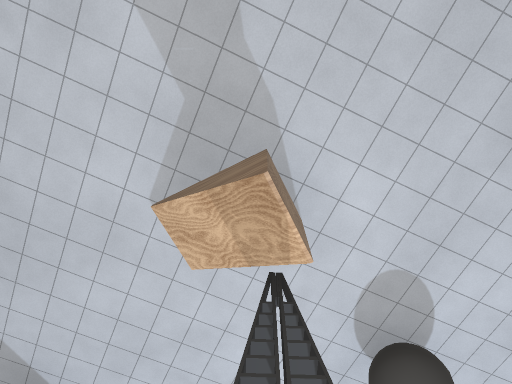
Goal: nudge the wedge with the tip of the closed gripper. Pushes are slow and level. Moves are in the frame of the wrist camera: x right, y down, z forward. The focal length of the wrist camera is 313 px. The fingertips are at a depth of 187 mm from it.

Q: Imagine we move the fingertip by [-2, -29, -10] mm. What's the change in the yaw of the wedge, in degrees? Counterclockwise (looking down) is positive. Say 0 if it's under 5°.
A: 13

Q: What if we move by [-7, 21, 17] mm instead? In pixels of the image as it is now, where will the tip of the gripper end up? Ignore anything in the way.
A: [262, 301]

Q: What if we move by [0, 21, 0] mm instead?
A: [275, 311]
